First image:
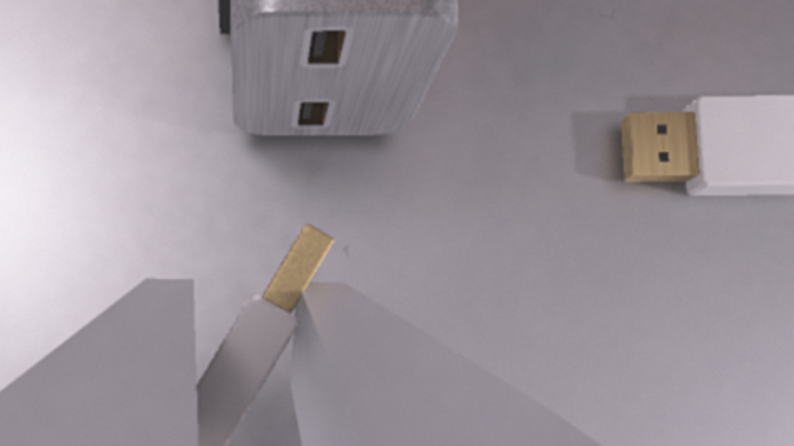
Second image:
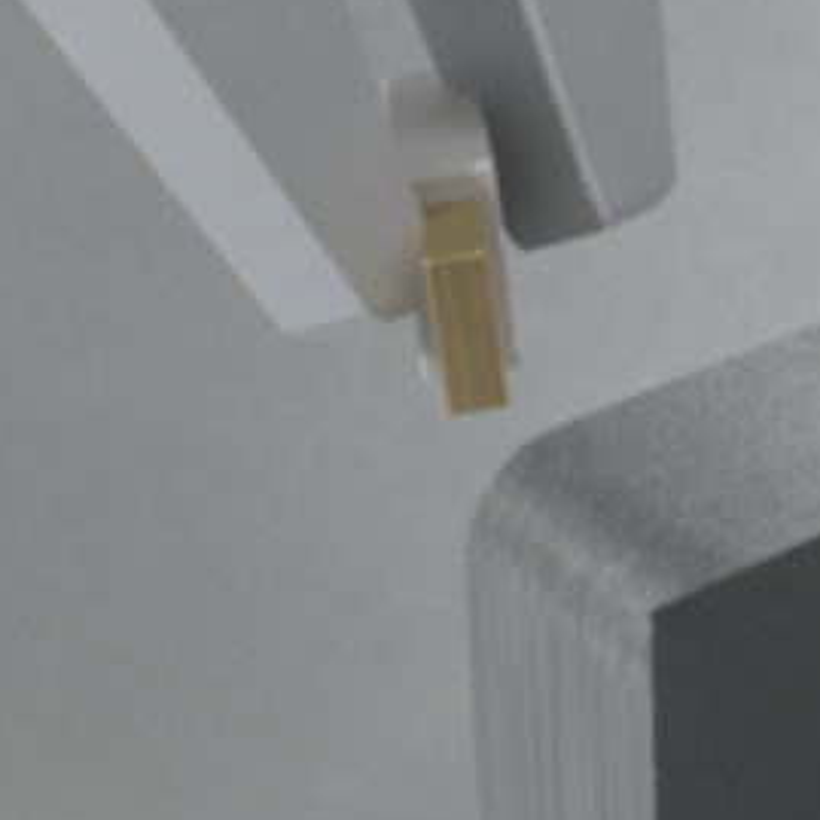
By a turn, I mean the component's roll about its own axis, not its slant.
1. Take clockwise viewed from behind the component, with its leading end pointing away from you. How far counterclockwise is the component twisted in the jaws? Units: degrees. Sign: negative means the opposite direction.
3.3
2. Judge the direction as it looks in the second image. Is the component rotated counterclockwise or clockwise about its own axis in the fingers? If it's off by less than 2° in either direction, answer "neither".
Clockwise
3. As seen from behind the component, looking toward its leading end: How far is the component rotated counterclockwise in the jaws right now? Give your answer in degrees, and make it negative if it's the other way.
3.3
